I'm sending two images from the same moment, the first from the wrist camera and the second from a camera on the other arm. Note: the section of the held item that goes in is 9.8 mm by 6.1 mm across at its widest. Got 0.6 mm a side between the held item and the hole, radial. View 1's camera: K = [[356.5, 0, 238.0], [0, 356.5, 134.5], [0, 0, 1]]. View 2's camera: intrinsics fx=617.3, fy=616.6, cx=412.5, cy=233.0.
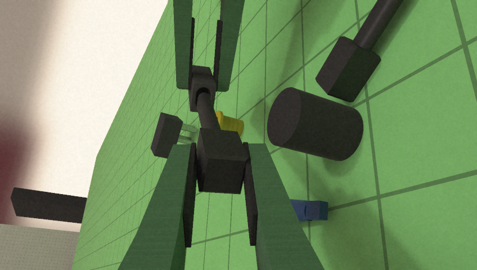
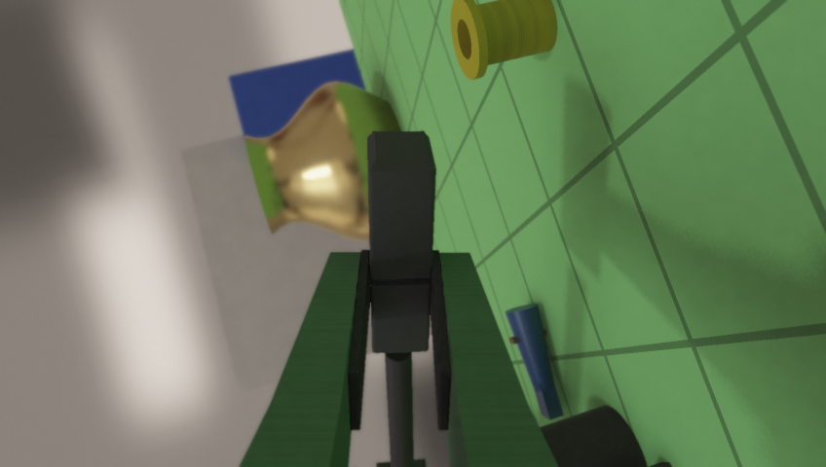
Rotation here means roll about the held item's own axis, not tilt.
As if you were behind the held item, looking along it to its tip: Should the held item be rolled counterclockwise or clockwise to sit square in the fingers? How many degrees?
Counterclockwise, 10°

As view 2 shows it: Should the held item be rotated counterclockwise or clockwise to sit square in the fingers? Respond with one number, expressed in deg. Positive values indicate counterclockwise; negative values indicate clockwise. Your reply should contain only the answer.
-10
